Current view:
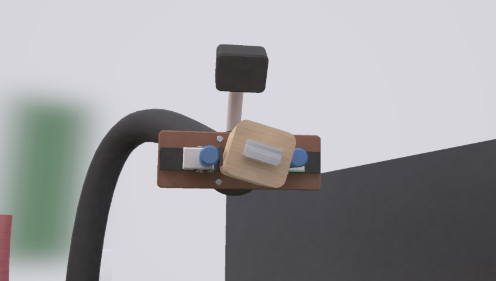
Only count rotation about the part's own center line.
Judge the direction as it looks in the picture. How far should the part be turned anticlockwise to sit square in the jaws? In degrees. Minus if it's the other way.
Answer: 15.2
